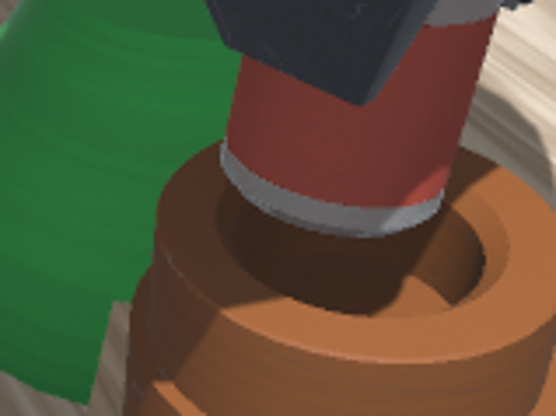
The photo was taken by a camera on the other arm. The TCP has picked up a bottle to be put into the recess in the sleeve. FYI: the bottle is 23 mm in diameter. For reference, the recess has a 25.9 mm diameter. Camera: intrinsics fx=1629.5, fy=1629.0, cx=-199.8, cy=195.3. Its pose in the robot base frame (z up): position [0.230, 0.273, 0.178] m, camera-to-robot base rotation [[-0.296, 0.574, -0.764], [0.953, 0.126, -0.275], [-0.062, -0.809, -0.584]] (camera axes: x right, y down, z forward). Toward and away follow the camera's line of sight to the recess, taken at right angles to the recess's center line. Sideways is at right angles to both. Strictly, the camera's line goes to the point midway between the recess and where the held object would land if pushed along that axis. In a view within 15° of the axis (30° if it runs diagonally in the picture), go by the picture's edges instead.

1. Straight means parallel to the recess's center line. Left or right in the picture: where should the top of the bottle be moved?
Left
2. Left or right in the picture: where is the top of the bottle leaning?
Right
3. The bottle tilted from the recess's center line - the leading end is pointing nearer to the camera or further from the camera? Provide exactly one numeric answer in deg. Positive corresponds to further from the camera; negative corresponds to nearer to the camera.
-9
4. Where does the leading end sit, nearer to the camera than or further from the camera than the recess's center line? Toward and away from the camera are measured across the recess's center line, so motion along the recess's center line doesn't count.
Further
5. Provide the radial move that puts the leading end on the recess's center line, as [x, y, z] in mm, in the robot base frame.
[3.3, 3.9, 0.0]
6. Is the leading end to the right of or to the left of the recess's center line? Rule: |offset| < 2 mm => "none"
Left
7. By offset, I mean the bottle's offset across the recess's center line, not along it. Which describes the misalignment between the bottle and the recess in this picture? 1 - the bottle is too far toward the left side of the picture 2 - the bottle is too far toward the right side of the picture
1
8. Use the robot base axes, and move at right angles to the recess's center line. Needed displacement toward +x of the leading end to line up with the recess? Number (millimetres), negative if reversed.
3
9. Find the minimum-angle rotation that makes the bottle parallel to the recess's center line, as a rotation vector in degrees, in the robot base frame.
[5, 8, 0]
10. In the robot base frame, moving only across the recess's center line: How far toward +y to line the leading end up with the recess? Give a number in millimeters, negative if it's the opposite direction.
4
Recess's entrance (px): [359, 227]
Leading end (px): [324, 191]
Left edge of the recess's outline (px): [235, 208]
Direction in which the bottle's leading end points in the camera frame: [-0.07, 0.87, 0.49]
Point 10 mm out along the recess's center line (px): [372, 149]
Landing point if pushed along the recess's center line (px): [322, 204]
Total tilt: 10 degrees
